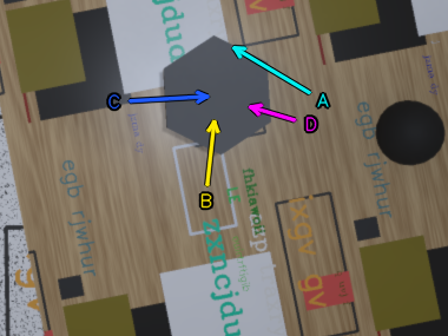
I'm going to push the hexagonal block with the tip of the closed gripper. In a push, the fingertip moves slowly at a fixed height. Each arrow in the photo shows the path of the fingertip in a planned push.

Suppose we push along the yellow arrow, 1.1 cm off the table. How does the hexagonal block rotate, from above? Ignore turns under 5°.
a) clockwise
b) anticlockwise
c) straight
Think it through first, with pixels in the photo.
The push goes from (207, 184) to (214, 121).
In the photo, it goes mostly up.
The center of mass is at (215, 95).
The push's line passes through the center of mass.
Pushing up, through the center of mass, slides it with almost no turn.
Answer: c
